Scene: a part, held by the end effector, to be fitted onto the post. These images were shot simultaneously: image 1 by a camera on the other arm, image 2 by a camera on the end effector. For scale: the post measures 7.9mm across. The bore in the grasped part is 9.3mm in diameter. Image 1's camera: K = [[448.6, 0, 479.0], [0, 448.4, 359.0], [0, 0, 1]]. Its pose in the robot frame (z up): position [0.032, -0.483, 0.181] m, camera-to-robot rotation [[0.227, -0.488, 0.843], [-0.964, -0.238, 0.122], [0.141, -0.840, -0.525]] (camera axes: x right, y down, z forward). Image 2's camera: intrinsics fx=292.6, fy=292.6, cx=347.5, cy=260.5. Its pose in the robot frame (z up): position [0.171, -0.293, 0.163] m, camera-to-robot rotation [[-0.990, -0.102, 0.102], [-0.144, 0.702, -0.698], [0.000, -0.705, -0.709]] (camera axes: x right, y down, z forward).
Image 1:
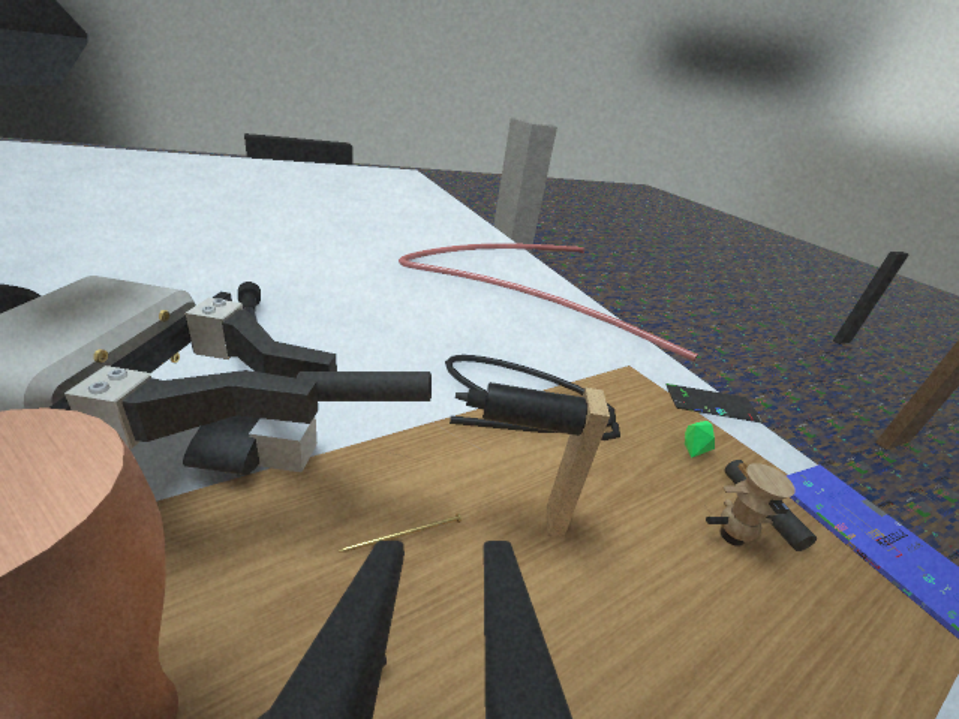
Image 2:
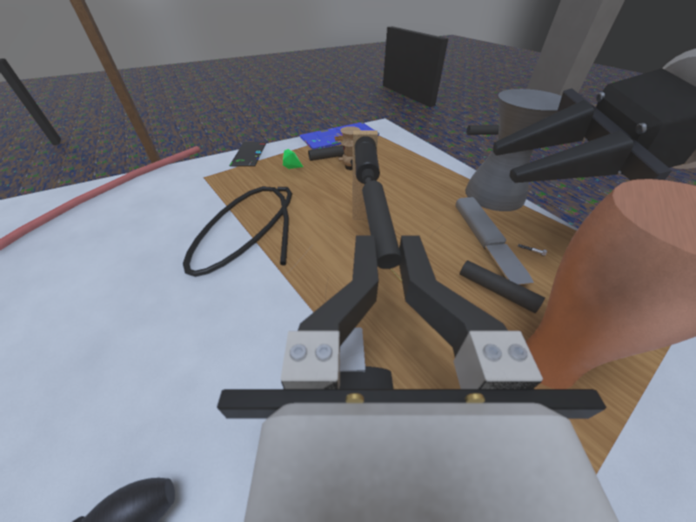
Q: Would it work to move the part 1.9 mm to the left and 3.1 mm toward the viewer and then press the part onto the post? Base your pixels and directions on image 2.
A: Not yet. That move goes the wrong way. Swing the part's rear end 4° to the left and 8° toward the viewer, pivoting on its leading end. Move the part 1.9 mm to the left and 3.1 mm away from the viewer. Then push it straight on.
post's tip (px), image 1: [455, 395]
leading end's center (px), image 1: [430, 386]
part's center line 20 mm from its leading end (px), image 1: [382, 386]
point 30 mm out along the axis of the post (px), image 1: [384, 383]
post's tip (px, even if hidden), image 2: [368, 184]
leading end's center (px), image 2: [372, 189]
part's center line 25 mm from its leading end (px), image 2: [379, 219]
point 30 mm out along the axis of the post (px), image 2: [371, 213]
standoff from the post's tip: 10.6 mm
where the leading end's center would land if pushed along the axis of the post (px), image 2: [371, 179]
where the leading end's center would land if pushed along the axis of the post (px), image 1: [455, 390]
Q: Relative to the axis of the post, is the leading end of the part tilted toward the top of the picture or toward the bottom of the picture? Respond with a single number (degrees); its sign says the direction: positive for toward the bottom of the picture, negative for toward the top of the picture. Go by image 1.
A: -9
